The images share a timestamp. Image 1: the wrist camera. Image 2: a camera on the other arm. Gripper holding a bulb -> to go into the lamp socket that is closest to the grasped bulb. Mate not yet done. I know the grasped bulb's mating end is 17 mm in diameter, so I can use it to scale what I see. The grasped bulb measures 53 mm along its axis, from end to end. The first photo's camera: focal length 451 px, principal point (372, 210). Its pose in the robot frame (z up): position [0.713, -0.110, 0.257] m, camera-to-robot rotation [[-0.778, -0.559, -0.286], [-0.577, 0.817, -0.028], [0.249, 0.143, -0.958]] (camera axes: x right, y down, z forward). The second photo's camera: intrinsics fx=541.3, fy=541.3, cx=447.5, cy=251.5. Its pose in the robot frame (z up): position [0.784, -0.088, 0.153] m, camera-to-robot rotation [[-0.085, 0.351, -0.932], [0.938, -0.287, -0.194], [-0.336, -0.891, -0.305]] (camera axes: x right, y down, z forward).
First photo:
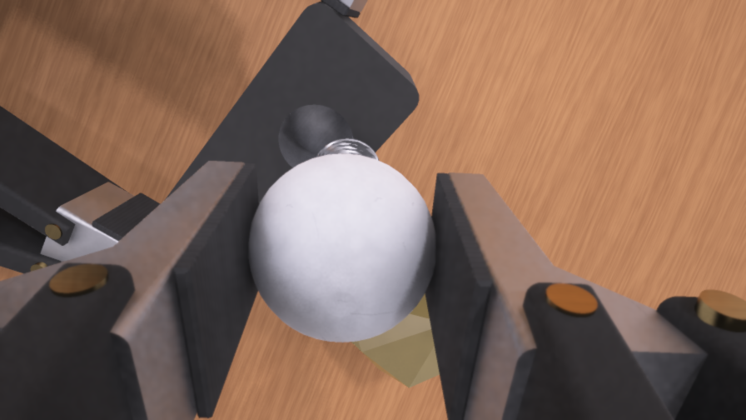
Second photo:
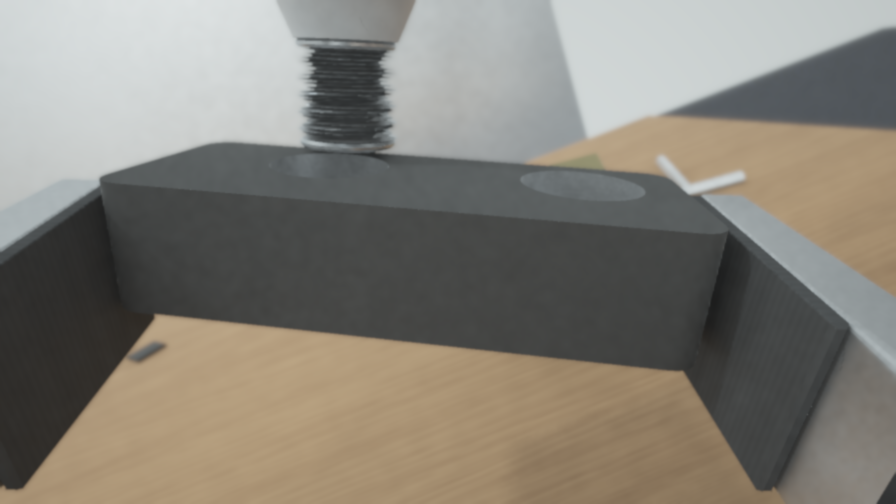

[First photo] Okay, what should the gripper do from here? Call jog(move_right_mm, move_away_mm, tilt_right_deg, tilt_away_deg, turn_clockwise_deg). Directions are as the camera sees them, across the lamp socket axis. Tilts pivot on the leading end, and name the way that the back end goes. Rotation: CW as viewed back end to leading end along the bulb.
jog(-9.0, -4.6, -1, 0, 0)

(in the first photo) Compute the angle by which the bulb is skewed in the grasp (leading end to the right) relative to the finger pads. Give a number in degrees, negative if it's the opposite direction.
-1

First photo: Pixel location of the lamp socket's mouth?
(316, 142)

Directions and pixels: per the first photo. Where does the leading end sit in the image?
(347, 169)

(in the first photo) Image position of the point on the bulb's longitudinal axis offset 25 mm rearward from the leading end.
(345, 215)

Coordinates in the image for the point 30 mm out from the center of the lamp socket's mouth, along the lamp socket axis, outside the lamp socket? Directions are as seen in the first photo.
(299, 192)

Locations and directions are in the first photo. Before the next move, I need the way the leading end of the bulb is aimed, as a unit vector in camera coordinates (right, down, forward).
[-0.03, -0.45, 0.89]

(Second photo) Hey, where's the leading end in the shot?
(348, 145)

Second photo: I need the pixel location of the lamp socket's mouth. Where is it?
(330, 164)

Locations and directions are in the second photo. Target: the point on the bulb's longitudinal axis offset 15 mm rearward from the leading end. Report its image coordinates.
(346, 53)

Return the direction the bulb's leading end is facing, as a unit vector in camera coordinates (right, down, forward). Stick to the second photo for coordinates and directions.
[-0.04, 0.94, 0.34]

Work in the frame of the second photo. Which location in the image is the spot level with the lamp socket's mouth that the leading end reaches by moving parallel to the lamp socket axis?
(348, 153)

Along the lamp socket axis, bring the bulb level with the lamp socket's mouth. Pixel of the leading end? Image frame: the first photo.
(348, 167)
